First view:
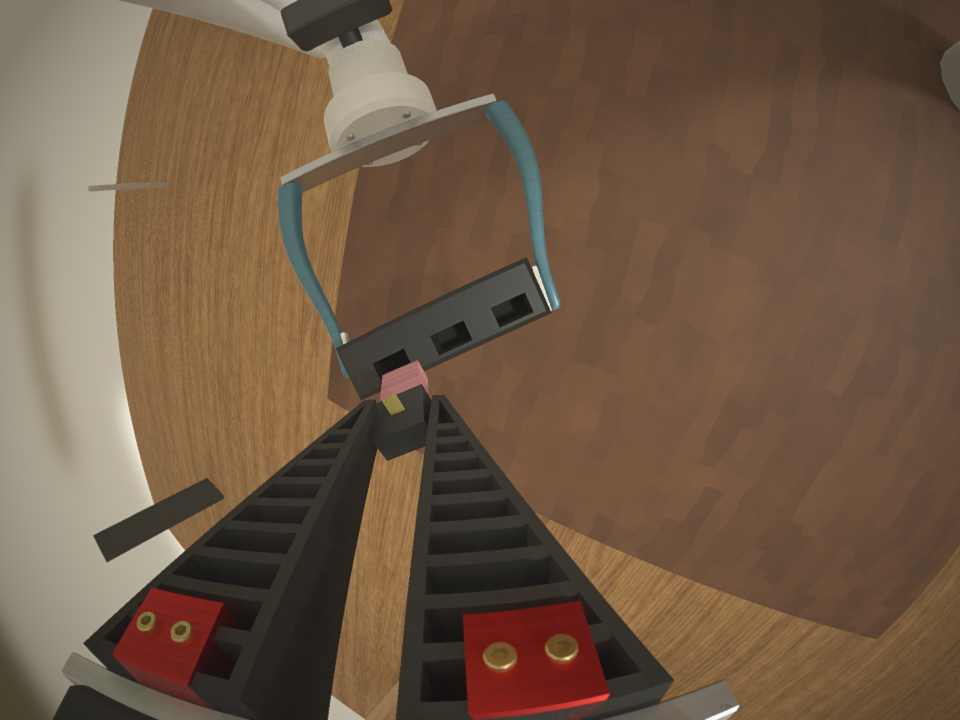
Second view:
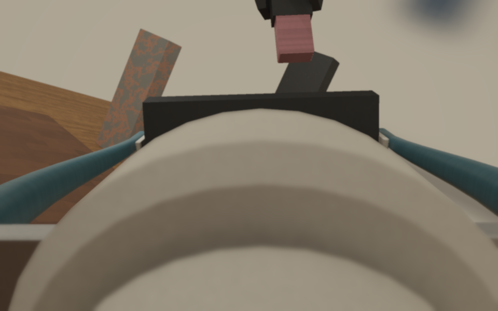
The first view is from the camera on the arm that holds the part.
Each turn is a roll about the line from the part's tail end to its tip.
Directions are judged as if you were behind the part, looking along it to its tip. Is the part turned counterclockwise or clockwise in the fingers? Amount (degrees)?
19.0 deg counterclockwise
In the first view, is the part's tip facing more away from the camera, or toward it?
away
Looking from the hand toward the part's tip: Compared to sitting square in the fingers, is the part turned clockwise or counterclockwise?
counterclockwise
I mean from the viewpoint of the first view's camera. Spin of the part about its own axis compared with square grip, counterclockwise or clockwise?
counterclockwise
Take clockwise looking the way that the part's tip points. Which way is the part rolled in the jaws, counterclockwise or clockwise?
counterclockwise
